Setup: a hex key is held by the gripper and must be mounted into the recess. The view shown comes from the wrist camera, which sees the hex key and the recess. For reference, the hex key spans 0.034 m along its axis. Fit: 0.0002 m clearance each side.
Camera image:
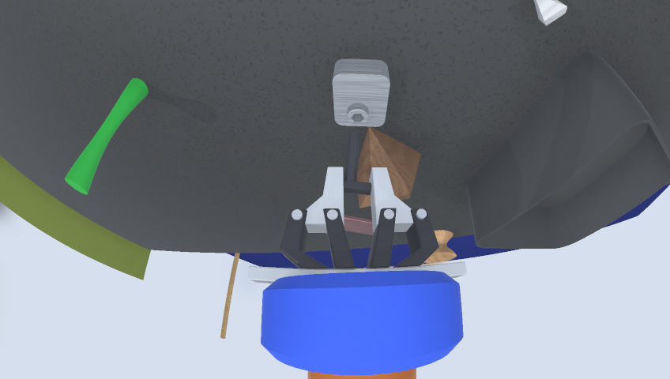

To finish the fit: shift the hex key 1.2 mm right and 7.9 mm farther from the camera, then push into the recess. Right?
No. That move goes the wrong way. Swing the hex key's tail end 3 degrees right and 17 degrees closer to the camera, pivoting on its tip. Twist it 3 degrees counterclockwise, as seen from its tail end. Shift the hex key 1.2 mm right and 7.9 mm closer to the camera. Then push it straight in.
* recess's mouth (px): (357, 117)
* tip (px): (354, 132)
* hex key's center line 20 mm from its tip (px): (351, 166)
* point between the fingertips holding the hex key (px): (356, 174)
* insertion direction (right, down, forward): [0.08, -0.86, 0.50]
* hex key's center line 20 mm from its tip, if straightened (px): (353, 161)
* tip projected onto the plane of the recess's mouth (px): (355, 128)
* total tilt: 17 degrees
